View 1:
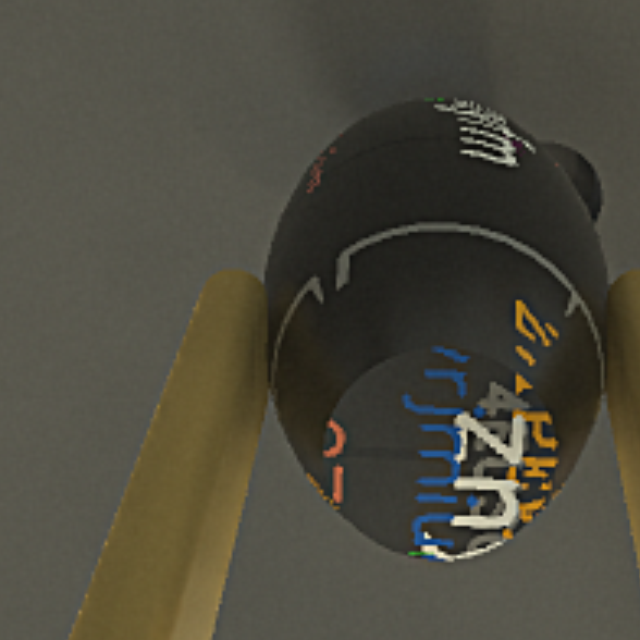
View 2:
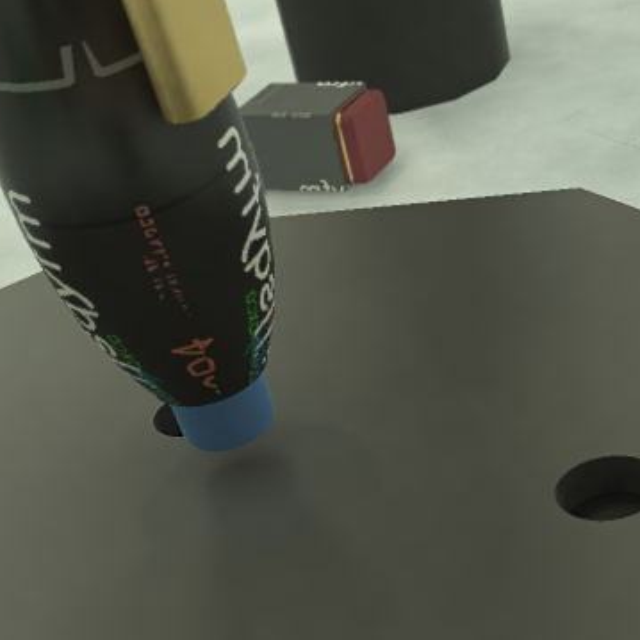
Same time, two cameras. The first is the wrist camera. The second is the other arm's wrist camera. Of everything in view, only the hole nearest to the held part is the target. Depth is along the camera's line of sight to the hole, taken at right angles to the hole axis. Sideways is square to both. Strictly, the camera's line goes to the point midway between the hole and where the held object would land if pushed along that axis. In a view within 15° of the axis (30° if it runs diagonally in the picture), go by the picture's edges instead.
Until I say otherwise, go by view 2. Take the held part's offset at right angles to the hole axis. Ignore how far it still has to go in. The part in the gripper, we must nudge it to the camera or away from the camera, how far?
Away from the camera, 16.0 mm.

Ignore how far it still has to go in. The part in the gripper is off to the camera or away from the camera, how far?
To the camera, 16.0 mm.

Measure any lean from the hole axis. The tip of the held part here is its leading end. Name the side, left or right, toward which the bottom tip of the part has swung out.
right

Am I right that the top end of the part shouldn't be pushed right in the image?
No

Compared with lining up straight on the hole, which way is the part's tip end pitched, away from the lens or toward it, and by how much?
Away from the lens, 6°

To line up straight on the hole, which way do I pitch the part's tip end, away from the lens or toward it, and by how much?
Toward the lens, 6°

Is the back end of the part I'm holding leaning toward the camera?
Yes.

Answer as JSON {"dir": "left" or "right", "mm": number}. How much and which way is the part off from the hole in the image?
{"dir": "right", "mm": 4.1}
